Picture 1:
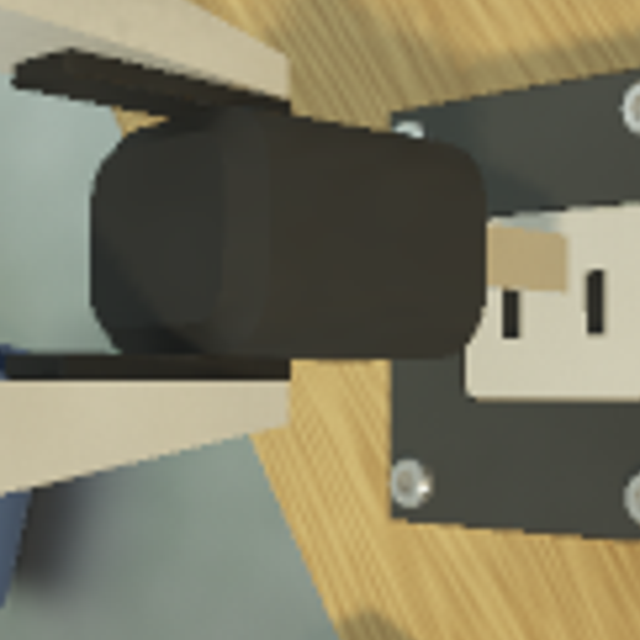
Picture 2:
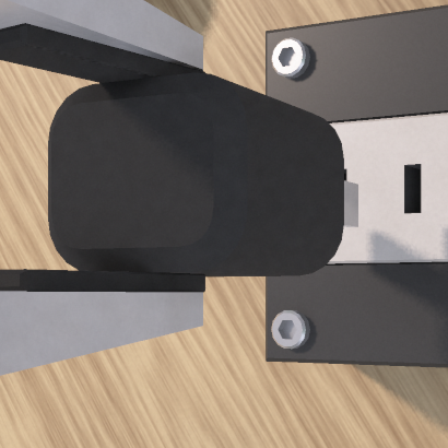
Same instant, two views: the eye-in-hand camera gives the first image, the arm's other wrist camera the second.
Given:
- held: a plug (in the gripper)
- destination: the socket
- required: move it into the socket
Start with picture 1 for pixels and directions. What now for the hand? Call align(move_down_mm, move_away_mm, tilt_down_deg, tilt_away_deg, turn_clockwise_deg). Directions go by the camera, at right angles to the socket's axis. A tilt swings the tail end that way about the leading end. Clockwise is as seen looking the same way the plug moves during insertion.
align(3.9, 4.1, 0, -3, 0)
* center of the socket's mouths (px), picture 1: [552, 304]
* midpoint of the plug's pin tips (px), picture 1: [520, 268]
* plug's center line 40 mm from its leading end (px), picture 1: [235, 240]
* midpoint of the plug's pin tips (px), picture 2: [315, 207]
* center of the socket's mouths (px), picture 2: [375, 190]
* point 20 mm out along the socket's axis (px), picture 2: [318, 178]
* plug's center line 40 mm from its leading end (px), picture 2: [174, 181]
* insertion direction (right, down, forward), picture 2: [0.49, 0.00, 0.87]
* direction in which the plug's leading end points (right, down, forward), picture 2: [0.45, 0.00, 0.89]
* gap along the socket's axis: 12 mm
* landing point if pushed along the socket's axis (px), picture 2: [349, 213]
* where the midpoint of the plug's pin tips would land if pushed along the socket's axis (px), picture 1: [582, 275]
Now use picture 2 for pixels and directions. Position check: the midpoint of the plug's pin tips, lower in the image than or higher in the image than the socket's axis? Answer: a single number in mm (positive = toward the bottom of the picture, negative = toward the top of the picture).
+4
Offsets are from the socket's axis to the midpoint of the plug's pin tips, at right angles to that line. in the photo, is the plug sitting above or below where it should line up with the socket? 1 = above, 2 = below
2
